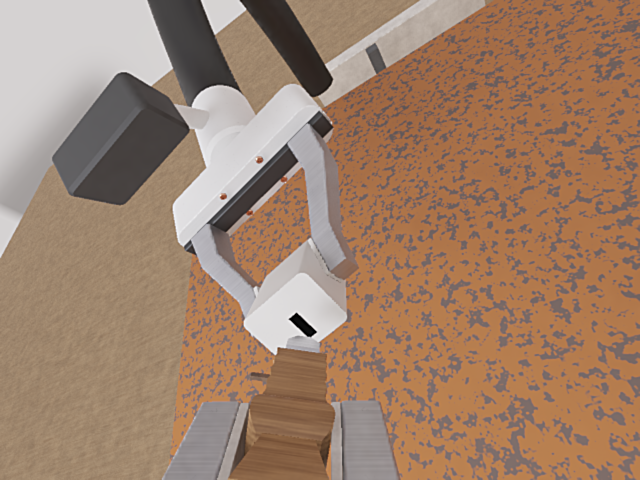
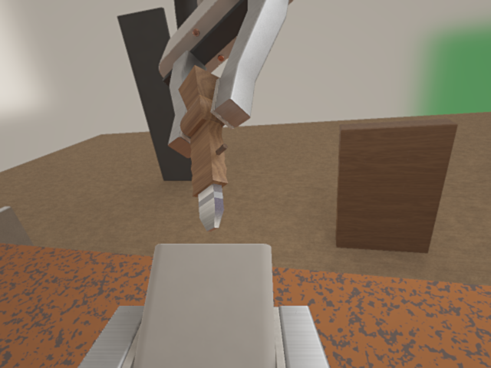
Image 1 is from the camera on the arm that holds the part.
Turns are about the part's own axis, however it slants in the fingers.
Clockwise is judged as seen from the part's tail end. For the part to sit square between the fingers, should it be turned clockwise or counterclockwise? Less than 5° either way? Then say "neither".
Counterclockwise
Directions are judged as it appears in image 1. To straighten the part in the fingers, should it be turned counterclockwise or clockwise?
Counterclockwise
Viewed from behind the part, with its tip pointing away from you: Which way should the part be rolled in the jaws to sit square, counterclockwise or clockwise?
Counterclockwise
